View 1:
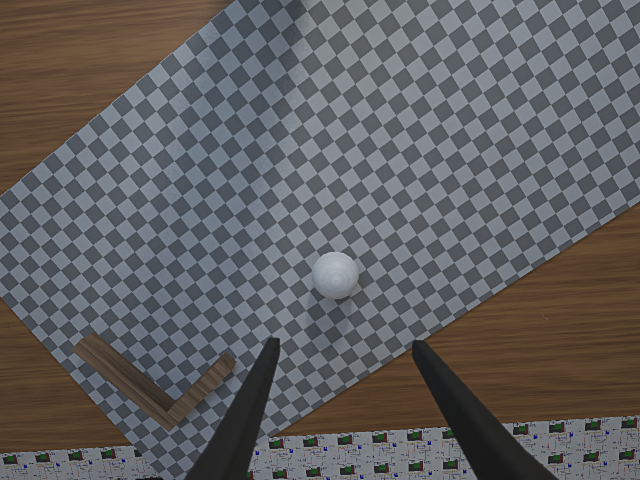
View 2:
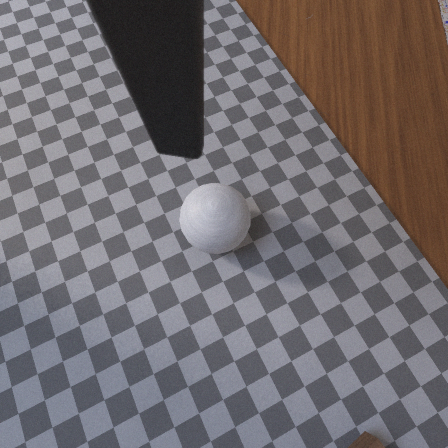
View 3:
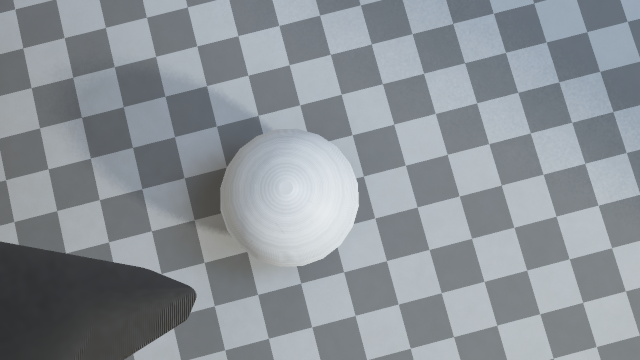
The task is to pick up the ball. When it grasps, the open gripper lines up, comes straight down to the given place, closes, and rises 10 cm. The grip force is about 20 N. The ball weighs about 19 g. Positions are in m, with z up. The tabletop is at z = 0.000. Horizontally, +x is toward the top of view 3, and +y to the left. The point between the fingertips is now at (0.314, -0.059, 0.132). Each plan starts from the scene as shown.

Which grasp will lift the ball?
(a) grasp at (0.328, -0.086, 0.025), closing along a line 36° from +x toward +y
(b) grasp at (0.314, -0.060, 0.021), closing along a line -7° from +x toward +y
(b)

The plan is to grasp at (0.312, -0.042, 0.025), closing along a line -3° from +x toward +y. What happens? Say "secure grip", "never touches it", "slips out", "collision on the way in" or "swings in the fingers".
slips out

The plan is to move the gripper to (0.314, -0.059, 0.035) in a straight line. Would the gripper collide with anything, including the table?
No

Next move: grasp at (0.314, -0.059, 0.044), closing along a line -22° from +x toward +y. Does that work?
No

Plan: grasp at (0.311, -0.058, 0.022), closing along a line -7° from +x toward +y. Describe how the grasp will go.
It's held firmly, and lifts cleanly.

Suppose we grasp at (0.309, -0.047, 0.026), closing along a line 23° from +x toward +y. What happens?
It slips out of the fingers as they lift.
